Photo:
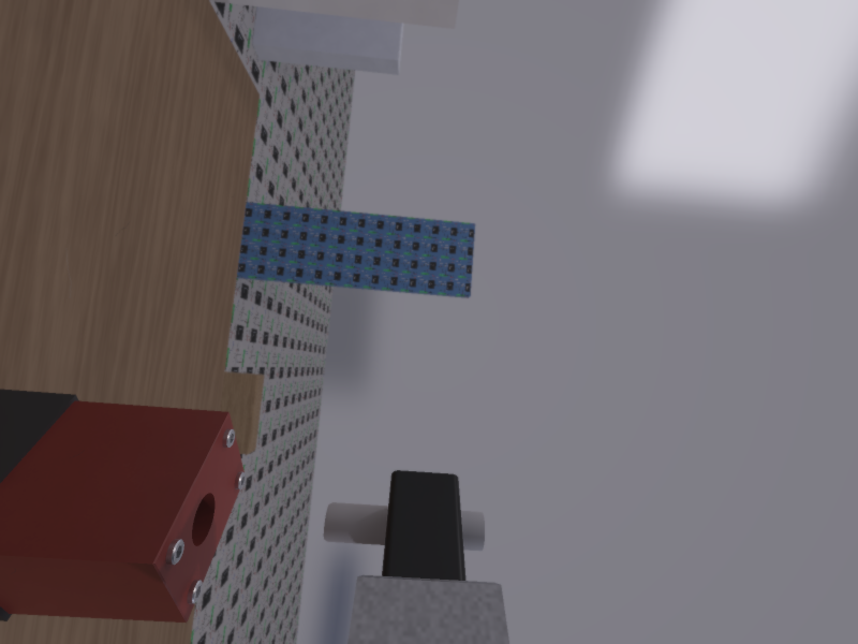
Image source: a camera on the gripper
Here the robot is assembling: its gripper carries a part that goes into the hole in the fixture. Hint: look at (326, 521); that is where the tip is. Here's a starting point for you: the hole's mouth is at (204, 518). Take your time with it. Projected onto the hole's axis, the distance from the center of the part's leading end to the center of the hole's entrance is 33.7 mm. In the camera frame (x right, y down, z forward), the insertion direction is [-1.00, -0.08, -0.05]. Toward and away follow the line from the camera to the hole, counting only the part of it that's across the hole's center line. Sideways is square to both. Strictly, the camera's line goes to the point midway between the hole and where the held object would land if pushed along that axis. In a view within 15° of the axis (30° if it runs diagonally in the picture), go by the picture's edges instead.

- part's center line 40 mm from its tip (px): (466, 530)
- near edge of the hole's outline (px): (194, 518)
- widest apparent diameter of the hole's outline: 55 px
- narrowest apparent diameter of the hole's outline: 18 px
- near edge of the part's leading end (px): (324, 521)
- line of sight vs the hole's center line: 69.4°
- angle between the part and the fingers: 90.0°
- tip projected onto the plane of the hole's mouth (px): (206, 514)
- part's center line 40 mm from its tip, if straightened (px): (466, 530)
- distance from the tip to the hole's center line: 1.6 mm
